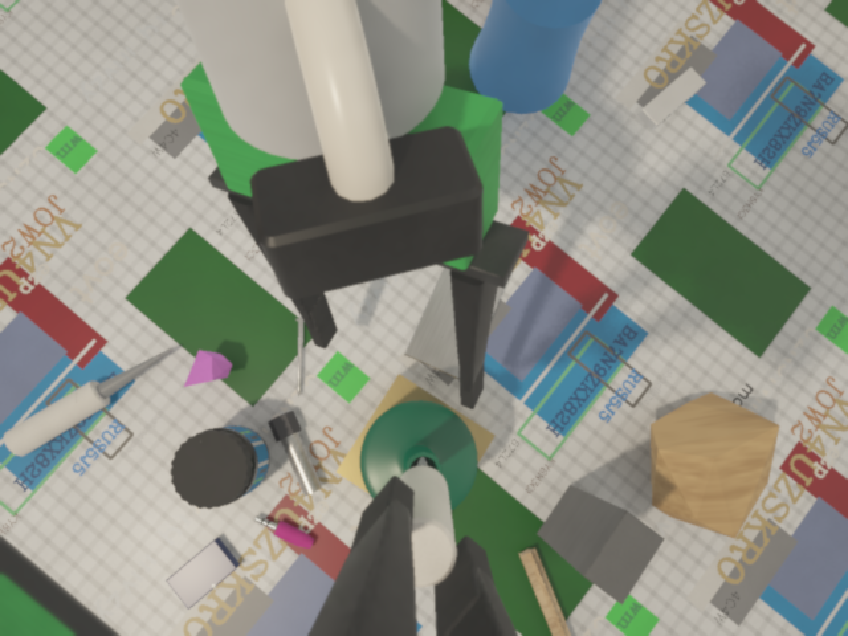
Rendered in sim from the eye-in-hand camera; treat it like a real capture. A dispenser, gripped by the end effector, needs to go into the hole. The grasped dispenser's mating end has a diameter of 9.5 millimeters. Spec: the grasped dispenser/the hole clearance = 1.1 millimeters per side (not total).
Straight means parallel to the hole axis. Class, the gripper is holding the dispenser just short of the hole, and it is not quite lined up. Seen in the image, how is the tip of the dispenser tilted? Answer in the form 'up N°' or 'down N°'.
up 8°
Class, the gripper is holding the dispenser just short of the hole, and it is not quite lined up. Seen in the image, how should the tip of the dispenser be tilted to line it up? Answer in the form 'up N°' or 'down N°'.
down 8°
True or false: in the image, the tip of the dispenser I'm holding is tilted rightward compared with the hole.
True
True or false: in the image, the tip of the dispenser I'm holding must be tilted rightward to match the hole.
False
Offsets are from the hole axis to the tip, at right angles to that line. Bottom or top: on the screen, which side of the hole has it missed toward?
top
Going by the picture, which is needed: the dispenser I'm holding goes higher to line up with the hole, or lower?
lower
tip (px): [422, 459]
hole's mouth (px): [423, 471]
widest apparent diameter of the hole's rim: 29 px
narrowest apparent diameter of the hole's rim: 28 px
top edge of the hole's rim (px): [423, 456]
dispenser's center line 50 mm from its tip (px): [422, 493]
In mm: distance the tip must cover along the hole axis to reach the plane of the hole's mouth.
Hard to tell when looking along the axis: about 0 to 19 mm. A side view would help.
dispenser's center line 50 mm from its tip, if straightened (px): [428, 472]
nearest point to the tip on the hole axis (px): [424, 473]
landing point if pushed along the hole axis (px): [421, 457]
